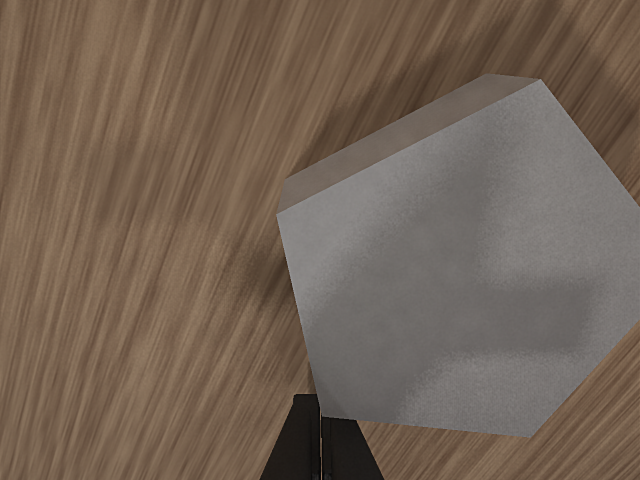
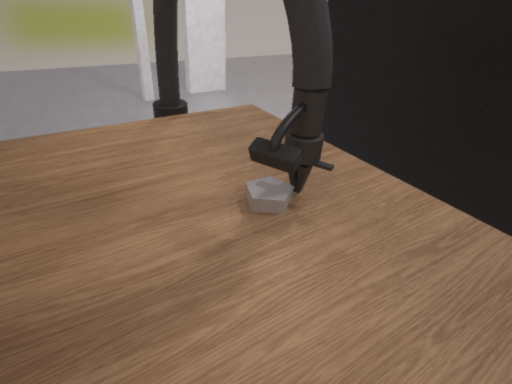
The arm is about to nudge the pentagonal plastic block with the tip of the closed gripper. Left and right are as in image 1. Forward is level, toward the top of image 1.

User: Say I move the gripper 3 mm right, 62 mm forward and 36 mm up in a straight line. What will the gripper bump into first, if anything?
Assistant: The pentagonal plastic block
